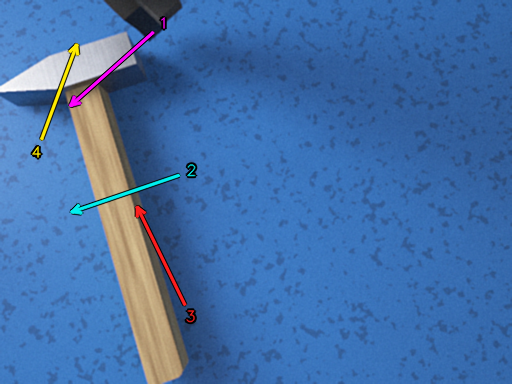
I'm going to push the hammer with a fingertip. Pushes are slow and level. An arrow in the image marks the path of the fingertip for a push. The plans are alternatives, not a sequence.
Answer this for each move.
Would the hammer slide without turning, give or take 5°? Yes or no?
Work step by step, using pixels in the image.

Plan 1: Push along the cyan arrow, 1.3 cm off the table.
Center of mass: (90, 91)
Path: (178, 175) to (72, 211)
Looking along the push, its line passes 8.3 cm left of the center of mass.
Pushing on the left turns it clockwise.
Answer: No

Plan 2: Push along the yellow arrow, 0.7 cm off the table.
Center of mass: (90, 91)
Path: (41, 138) to (76, 45)
Looking along the push, its line passes 2.6 cm left of the center of mass.
Pushing on the left turns it clockwise.
Answer: No
